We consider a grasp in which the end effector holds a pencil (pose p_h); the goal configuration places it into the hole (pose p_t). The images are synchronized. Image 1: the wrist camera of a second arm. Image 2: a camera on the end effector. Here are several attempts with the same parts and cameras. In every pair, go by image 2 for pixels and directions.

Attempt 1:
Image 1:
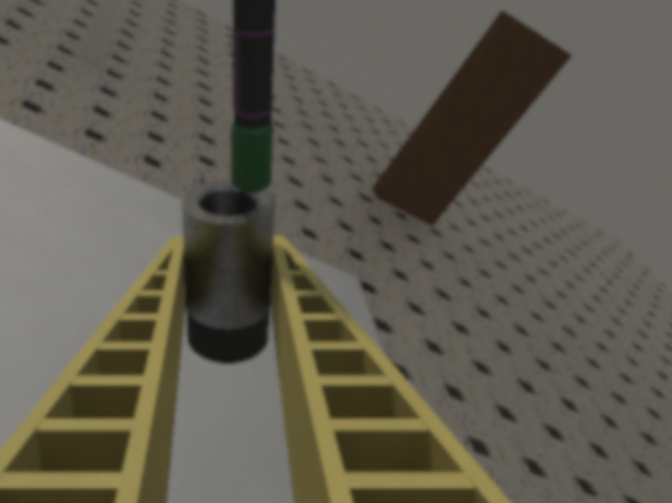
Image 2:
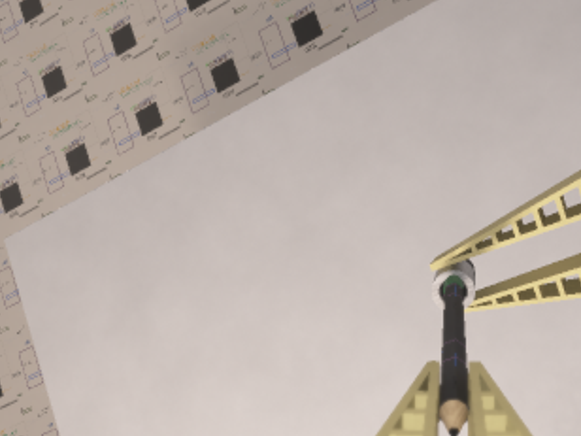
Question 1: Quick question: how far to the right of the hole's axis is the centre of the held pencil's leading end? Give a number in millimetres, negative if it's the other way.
+0.2
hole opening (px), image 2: (453, 291)
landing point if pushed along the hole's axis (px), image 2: (453, 281)

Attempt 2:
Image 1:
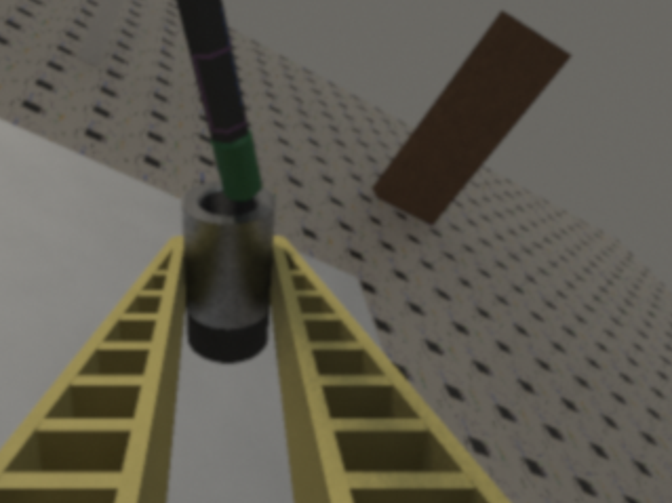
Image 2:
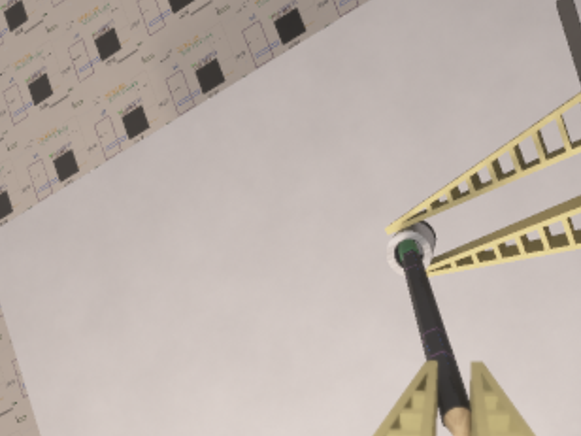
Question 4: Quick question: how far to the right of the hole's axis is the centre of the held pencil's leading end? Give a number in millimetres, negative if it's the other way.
-0.2
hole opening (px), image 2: (408, 254)
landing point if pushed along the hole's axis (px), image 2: (408, 246)

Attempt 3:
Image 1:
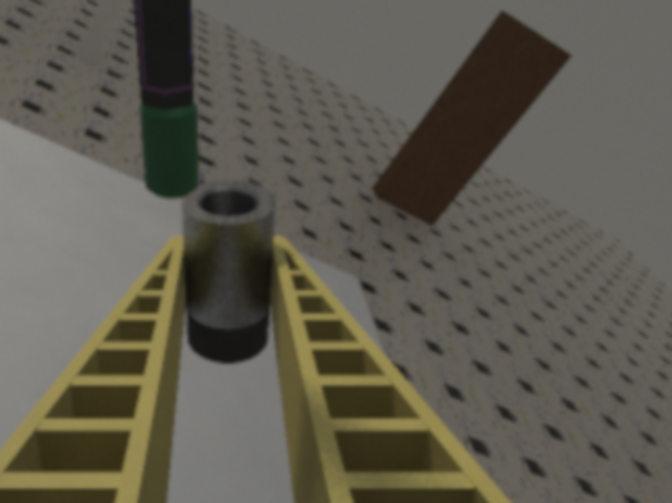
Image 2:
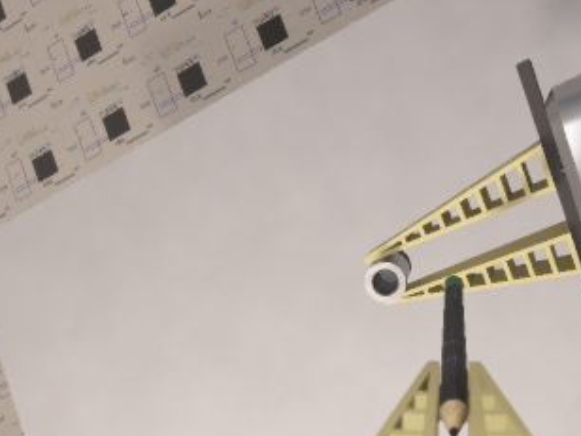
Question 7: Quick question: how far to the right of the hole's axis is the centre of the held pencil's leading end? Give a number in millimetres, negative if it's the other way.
+32.8
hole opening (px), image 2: (385, 282)
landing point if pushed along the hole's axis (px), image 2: (453, 274)

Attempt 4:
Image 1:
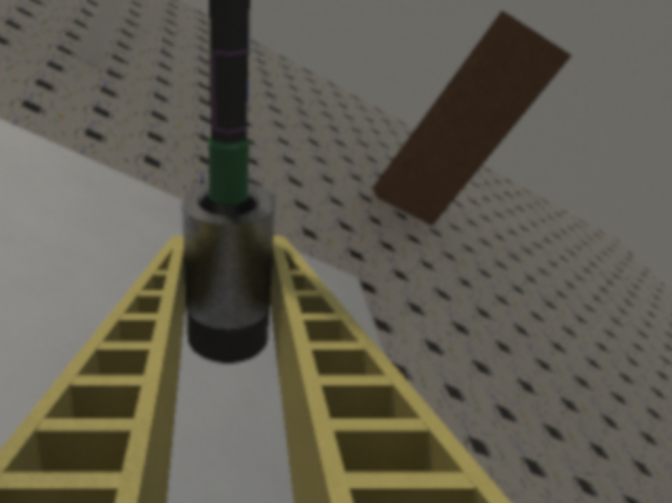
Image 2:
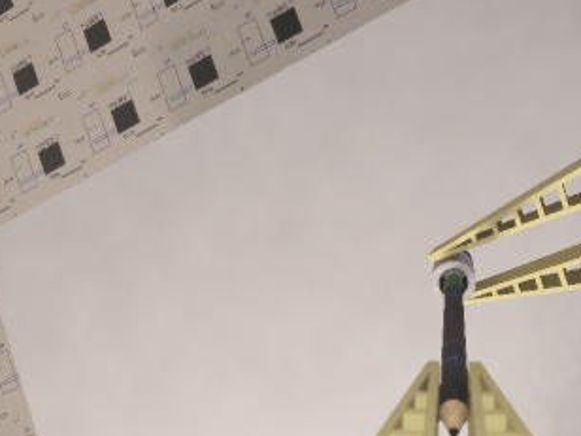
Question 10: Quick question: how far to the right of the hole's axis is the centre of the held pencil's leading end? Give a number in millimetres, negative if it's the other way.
0.0
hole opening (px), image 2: (453, 283)
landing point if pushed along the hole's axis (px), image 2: (453, 283)

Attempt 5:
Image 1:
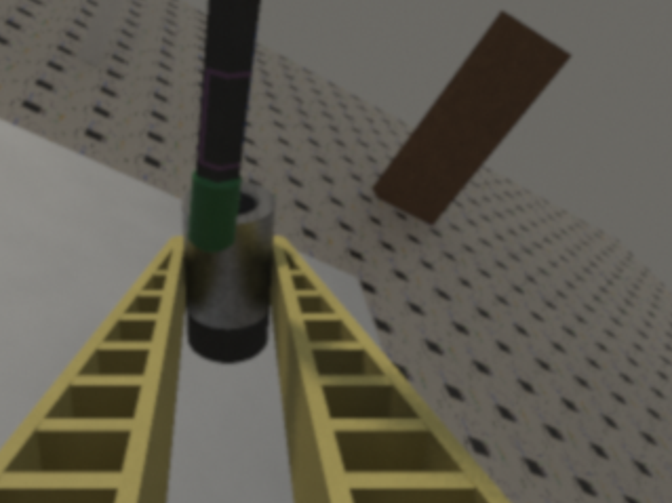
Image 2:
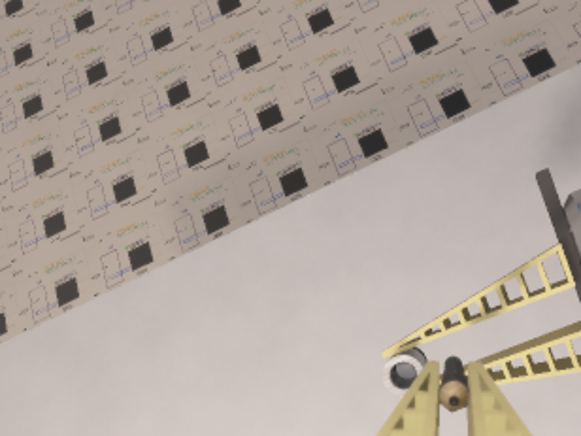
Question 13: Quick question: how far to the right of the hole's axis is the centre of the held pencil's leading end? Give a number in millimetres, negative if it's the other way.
+23.7
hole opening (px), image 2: (403, 375)
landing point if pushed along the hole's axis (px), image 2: (453, 363)
